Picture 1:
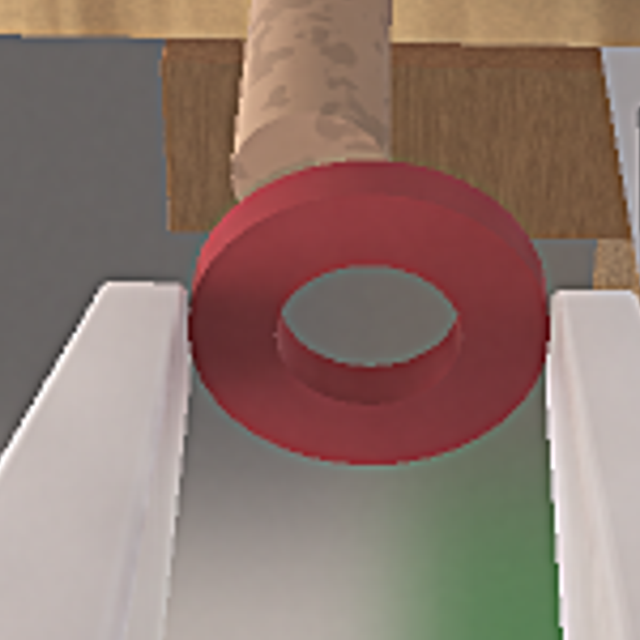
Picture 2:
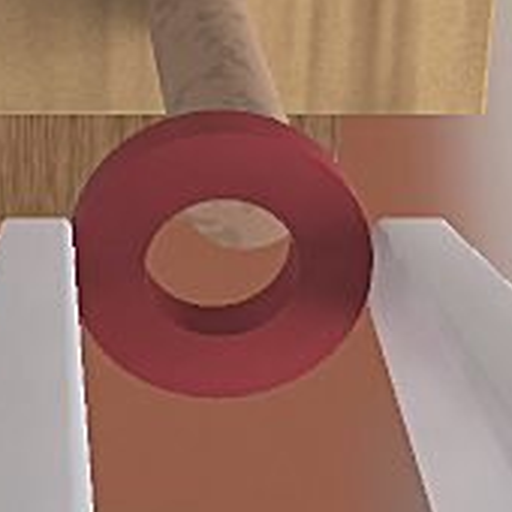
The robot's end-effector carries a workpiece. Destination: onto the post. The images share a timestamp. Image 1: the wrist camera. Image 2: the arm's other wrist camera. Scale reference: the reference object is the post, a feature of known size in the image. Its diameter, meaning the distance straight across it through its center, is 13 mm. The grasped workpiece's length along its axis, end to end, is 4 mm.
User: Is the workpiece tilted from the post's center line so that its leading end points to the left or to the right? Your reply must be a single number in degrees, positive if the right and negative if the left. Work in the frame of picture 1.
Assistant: 0
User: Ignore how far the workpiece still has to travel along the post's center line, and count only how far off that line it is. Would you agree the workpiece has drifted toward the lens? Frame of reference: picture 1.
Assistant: No
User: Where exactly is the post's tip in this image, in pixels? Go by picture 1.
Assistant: (311, 178)
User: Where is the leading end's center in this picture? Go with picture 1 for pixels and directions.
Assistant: (369, 299)
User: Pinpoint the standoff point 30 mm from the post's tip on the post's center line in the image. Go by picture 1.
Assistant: (295, 437)
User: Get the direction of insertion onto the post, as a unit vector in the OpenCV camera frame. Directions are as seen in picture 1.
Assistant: [-0.01, -0.59, 0.81]
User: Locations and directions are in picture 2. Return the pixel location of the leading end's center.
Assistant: (215, 240)
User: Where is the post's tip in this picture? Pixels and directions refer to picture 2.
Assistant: (246, 193)
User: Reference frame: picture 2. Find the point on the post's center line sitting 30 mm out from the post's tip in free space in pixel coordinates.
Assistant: (305, 402)
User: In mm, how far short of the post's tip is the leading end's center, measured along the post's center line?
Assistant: 11.9 mm
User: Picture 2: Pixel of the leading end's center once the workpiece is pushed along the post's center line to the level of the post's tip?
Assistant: (199, 170)
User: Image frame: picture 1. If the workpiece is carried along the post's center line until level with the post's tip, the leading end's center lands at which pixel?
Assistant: (371, 205)
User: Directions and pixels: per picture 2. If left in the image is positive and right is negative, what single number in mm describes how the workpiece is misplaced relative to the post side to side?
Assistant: +4.1 mm
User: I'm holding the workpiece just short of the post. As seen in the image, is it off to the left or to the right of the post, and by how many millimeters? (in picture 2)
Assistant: To the left, 4.1 mm
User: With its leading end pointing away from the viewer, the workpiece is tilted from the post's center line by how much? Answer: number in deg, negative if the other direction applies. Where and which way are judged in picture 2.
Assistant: 1
